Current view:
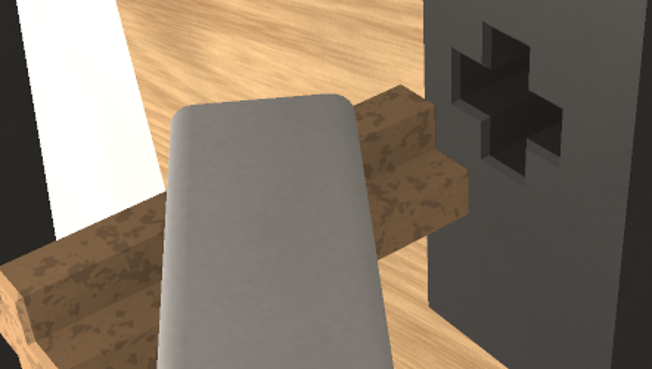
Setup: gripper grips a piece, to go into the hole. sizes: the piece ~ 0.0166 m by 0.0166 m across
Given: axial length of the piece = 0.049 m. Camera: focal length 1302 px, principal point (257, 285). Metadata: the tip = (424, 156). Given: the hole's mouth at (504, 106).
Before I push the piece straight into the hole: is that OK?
Not yet. Move the piece 1.4 mm up in the image and 1.7 mm away from the camera. Then guide it straight in.
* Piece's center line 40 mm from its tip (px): (108, 309)
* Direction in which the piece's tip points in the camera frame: [0.83, -0.42, 0.37]
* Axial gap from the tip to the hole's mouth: 13.6 mm
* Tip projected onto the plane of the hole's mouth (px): (516, 113)
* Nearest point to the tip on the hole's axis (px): (411, 148)
